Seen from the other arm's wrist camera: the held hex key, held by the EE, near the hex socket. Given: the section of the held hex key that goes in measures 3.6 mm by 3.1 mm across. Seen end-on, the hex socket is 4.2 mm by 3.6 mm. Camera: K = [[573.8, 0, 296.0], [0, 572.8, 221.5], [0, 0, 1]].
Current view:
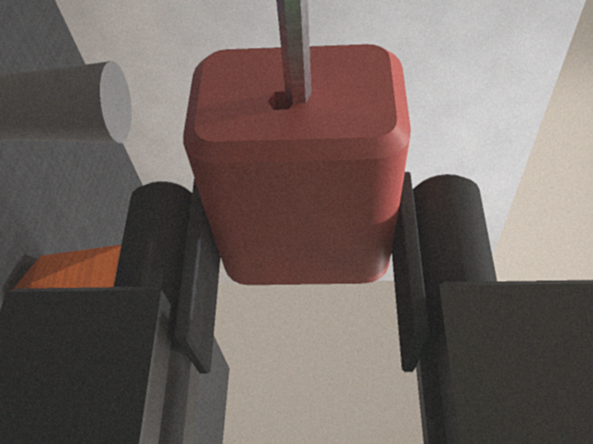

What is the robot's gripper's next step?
Tilt the held hex key's back end 6° away from the camera, pivoting on its tip. Roll it 5° clockwise, as seen from its back end. Shift the held hex key 2.4 mm left. Then slide it straight in.
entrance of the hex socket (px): (281, 100)
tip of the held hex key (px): (298, 95)
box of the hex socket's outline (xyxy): [267, 91, 295, 109]
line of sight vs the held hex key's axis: 40°
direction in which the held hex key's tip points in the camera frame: [0.05, 0.47, 0.88]
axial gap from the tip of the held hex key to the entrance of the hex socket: 0.3 mm
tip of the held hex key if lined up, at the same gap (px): (281, 98)
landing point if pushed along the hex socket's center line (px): (298, 97)
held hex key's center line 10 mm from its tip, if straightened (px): (294, 36)
